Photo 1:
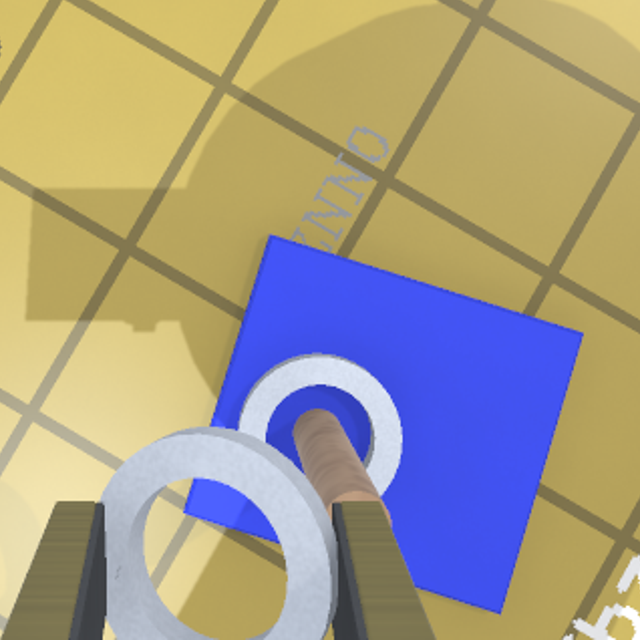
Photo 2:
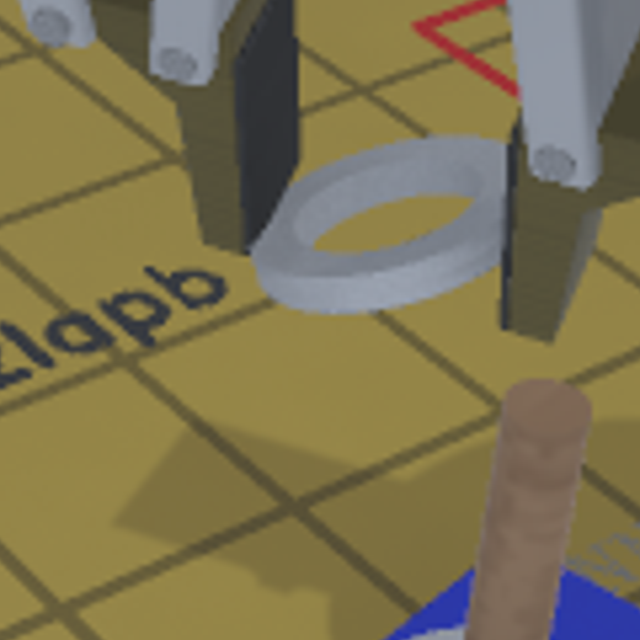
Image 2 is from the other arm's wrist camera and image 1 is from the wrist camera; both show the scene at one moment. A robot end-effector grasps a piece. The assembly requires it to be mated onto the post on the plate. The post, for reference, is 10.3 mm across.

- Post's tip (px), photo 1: [357, 526]
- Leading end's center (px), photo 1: [218, 553]
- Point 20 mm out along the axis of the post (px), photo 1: [380, 581]
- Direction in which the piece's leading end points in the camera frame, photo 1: [0.37, 0.05, 0.93]
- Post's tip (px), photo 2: [547, 404]
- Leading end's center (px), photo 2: [397, 241]
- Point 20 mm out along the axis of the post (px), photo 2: [572, 264]
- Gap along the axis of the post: 15 mm
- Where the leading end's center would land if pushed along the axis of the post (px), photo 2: [383, 347]
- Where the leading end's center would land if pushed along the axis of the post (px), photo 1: [218, 514]
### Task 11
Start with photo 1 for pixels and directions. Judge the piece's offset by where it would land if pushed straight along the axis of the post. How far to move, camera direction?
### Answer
6 mm away from the camera.
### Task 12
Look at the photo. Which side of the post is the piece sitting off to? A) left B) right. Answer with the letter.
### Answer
A
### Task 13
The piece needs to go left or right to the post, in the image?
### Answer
Right
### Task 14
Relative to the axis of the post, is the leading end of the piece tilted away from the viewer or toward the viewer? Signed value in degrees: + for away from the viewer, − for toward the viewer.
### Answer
6
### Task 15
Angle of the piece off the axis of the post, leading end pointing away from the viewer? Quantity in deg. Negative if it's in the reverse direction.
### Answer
6
